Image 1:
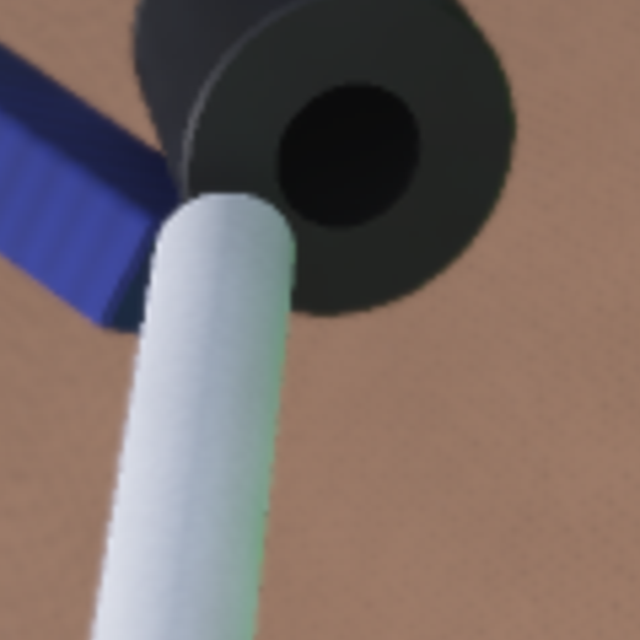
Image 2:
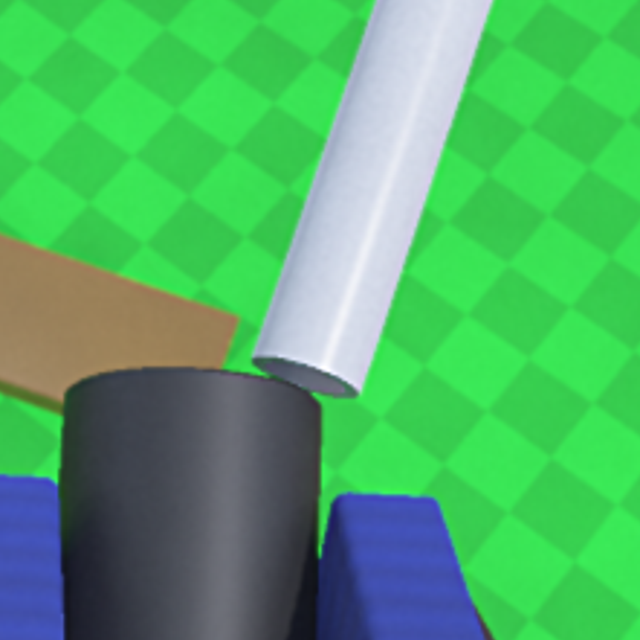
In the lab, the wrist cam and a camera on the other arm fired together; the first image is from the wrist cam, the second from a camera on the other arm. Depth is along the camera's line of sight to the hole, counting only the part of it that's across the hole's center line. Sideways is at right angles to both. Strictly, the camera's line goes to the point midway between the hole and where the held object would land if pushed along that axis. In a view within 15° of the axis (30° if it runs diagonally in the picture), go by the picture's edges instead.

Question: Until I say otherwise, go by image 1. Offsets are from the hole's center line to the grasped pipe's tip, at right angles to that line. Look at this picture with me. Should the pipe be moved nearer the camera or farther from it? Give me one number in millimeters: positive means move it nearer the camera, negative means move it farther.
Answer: +1.3 mm
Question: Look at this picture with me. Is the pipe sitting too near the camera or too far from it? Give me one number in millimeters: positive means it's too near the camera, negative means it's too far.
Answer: -1.3 mm
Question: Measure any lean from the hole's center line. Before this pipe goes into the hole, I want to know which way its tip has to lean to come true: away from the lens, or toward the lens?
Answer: Away from the lens
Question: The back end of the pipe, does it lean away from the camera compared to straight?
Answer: Yes
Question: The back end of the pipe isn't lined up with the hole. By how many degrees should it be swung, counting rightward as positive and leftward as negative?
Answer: +15°
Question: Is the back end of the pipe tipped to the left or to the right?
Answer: left
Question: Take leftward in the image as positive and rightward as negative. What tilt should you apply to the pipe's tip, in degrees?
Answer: 15°
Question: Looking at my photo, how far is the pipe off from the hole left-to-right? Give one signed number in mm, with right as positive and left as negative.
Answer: -8.7 mm
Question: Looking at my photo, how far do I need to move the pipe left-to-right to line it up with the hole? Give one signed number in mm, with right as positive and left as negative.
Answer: +8.7 mm
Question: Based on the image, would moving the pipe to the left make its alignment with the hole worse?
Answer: Yes
